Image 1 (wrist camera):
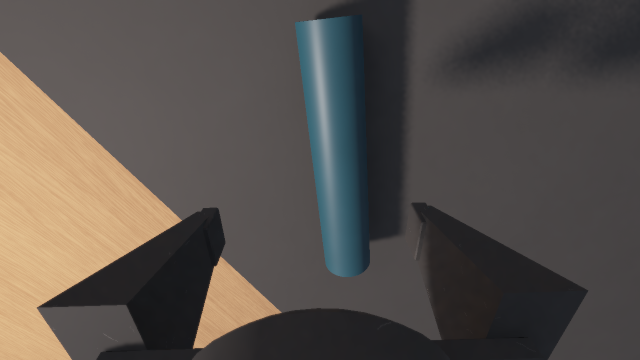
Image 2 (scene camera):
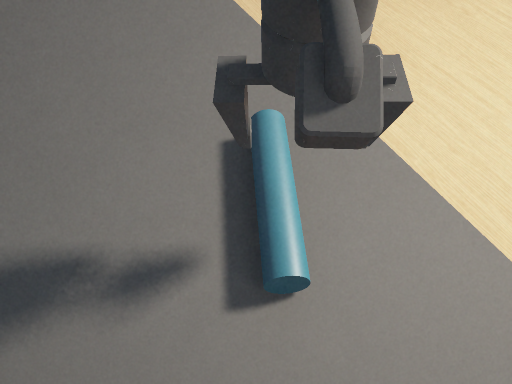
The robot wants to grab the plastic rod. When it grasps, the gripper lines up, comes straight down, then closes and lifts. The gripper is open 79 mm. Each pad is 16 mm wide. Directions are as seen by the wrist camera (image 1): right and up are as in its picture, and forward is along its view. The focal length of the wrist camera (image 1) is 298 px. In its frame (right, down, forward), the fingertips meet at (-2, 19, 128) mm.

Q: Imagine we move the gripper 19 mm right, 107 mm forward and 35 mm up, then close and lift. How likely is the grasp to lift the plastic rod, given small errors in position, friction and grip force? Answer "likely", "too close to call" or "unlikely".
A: likely

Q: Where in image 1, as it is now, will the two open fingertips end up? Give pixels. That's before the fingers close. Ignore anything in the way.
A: (290, 160) and (390, 158)
